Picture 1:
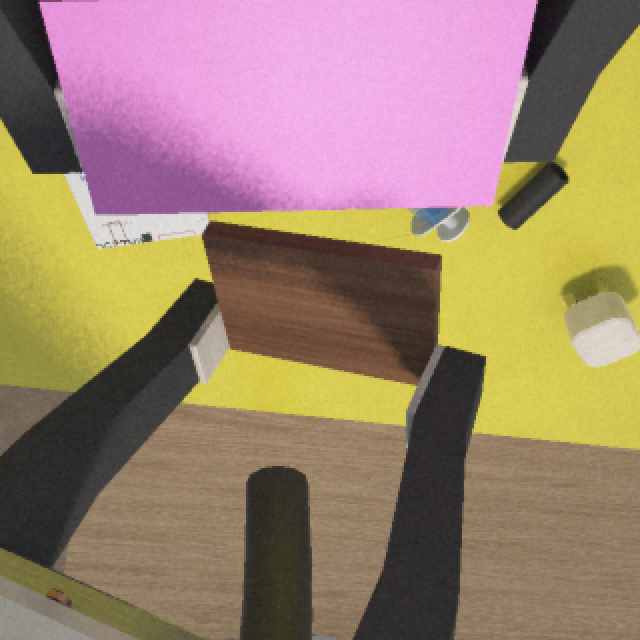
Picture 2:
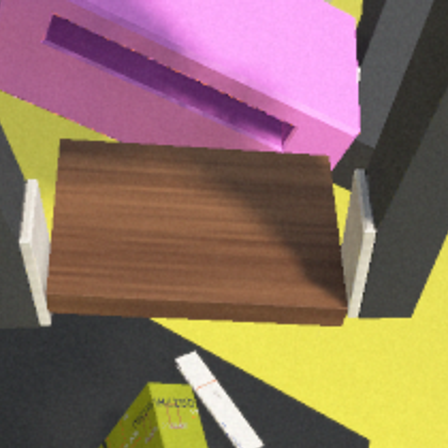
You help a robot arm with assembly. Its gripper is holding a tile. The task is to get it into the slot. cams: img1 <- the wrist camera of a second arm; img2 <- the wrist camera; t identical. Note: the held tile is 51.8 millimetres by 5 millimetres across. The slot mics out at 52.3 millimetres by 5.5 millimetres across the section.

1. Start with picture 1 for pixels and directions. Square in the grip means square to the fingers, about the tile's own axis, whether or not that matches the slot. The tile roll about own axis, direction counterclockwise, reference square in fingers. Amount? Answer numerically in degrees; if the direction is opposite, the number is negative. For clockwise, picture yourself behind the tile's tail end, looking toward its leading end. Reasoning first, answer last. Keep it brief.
Across its leading end, its midline runs from [205, 227] to [439, 262]
Square in the fingers, that would run from [211, 218] to [435, 272]
So it's rolled about 6° clockwise
Answer: -6

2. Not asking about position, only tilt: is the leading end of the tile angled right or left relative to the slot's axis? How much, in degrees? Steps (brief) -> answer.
Leading end at [317, 243]
30 mm back along its center line: [327, 337]
If it were straight, that would be at [316, 337]
The difference has a component of 10.9 px right
At about 4.2 px/mm, that's 10.9 / 4.2 = 2.6 mm
Its tail end leans asin(2.6 / 30) = 5° that way, so its leading end points left
Answer: Left, 5°

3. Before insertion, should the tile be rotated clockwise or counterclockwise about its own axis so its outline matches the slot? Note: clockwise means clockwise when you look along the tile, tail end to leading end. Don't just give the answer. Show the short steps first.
Across its leading end, its midline runs from [205, 227] to [439, 262]
Matched to the slot, that would run from [196, 254] to [441, 233]
So it's rolled about 20° counterclockwise
Answer: Clockwise

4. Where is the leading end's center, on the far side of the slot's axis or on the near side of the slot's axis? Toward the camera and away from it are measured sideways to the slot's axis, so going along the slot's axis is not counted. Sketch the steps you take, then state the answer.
Picture 1: leading end at [317, 243], slot at [285, 188]
Picture 2: leading end at [194, 157], slot at [173, 86]
Let g be the gap along the axis, d the offset away from picture 1's camera, and s the offset to the right in picture 1
s ≈ 6.4 mm
In picture 1 it looks 11.7 mm out along the axis: 0.78 g - 0.62 d + 0.02 s = 11.7
In picture 2 it looks 11.7 mm out along the axis: 0.56 g + 0.8 d + 0.23 s = 11.7
Solving: g = 16.1 mm, d = 1.5 mm
Answer: Far side
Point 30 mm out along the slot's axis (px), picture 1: [288, 295]
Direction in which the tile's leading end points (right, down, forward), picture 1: [-0.11, -0.63, -0.77]
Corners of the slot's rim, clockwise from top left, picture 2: [52, 15], [294, 128], [281, 149], [44, 41]
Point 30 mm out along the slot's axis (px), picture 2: [161, 187]
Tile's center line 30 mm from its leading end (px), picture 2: [197, 272]
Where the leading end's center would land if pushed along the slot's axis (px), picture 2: [199, 105]
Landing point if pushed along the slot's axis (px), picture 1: [317, 182]

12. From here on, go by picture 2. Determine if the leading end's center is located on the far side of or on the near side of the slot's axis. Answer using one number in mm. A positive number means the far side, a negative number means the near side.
3.4

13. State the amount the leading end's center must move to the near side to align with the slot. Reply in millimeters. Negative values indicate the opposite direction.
3.4
